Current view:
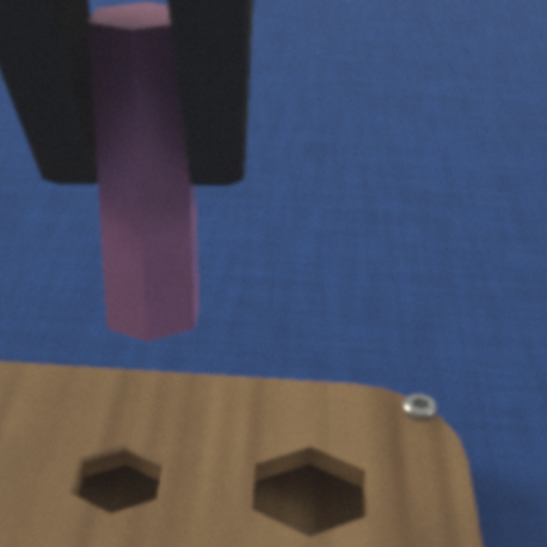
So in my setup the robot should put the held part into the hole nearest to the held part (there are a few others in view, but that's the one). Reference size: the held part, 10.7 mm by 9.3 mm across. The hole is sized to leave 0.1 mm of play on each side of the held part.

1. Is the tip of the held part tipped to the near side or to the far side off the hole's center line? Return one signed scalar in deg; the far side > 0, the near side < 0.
-5

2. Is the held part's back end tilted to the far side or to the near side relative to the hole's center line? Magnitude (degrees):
5° to the far side

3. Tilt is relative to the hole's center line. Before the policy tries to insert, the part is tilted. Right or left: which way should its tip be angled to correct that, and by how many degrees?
Left, 3 degrees

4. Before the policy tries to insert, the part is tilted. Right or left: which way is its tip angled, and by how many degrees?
Right, 3 degrees
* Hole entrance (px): (118, 477)
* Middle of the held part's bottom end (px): (154, 316)
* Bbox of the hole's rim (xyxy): [74, 448, 161, 509]
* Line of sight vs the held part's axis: 61°
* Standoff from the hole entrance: 22.8 mm
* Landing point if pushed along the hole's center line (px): (150, 480)
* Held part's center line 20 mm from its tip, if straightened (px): (157, 150)
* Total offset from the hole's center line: 3.8 mm
